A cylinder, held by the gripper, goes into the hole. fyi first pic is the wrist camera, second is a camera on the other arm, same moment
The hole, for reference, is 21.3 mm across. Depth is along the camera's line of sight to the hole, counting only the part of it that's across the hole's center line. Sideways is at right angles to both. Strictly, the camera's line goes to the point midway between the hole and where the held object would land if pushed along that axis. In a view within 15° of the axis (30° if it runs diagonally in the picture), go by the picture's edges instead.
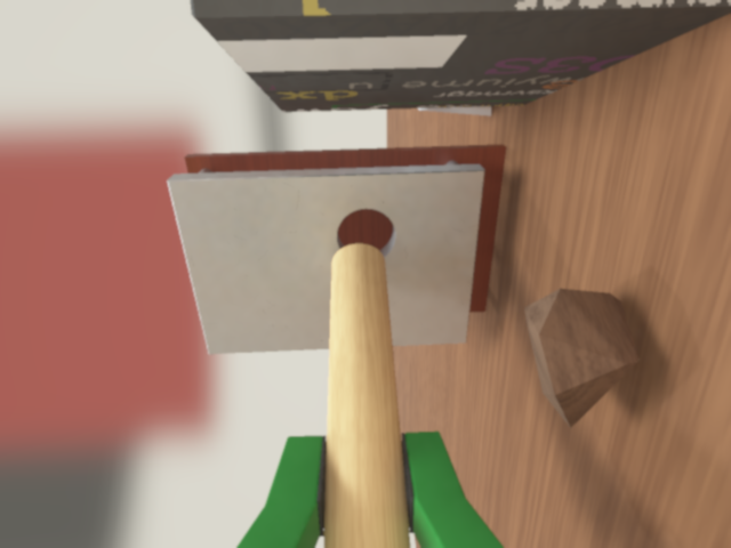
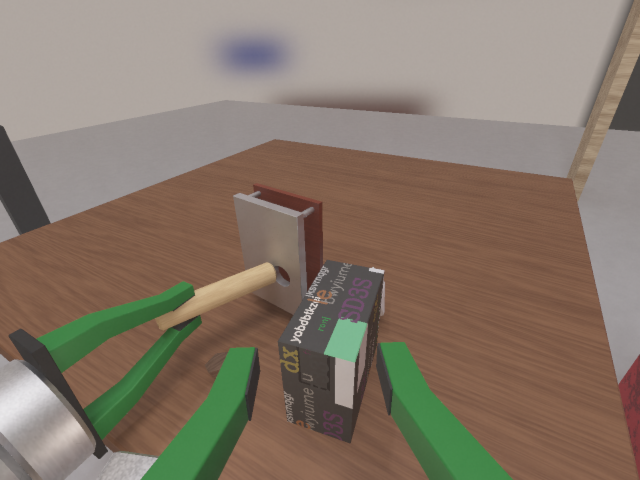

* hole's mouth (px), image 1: (366, 236)
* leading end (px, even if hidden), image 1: (358, 260)
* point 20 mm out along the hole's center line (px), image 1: (369, 261)
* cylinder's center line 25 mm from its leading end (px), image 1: (360, 312)
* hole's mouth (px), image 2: (281, 276)
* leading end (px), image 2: (272, 271)
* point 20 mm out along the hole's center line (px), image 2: (265, 287)
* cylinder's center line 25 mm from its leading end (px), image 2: (247, 282)
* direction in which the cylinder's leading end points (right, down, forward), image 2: [0.80, -0.31, 0.52]
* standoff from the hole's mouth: 2 mm
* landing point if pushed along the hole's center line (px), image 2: (274, 270)
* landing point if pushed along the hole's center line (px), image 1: (358, 257)
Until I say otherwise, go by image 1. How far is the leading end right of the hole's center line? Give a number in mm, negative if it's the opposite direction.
-4
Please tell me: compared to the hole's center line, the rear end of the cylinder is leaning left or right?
left
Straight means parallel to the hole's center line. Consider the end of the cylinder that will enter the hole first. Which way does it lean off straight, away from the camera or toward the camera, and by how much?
Toward the camera, 16°
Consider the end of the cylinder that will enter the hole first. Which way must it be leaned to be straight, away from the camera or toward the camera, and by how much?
Away from the camera, 16°
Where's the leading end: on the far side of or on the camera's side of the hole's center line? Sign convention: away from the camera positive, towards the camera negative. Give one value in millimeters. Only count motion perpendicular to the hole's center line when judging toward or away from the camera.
+8
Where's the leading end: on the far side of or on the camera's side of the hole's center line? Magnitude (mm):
8 mm to the far side
